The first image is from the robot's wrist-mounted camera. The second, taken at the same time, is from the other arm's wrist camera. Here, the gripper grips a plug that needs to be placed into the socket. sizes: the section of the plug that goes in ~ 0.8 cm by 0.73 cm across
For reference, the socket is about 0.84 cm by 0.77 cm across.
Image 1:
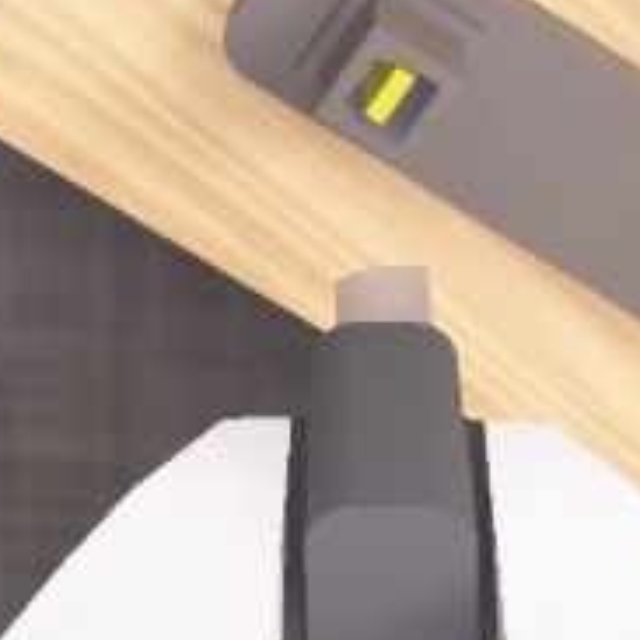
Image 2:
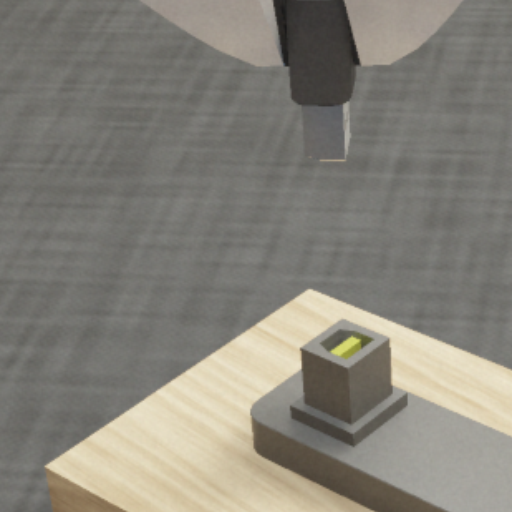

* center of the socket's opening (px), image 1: (389, 99)
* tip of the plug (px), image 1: (382, 308)
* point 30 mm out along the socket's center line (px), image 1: (392, 232)
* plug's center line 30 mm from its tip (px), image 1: (390, 582)
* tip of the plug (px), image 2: (327, 149)
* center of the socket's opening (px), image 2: (345, 342)
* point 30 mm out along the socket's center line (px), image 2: (336, 203)
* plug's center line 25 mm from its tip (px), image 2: (320, 18)
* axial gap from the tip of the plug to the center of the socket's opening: 4.12 cm
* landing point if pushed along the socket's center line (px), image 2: (339, 345)
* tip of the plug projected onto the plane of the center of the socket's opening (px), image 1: (381, 106)

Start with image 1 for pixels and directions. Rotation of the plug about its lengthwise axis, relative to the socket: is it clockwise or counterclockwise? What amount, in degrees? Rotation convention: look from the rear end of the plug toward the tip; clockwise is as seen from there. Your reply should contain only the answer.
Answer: counterclockwise, 34°

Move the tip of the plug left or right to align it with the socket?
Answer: right

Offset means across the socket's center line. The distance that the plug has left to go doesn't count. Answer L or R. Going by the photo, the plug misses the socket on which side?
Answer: L

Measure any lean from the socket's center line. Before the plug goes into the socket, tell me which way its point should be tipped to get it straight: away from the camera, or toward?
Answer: Away

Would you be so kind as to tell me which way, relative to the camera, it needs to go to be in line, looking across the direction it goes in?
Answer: Toward the camera
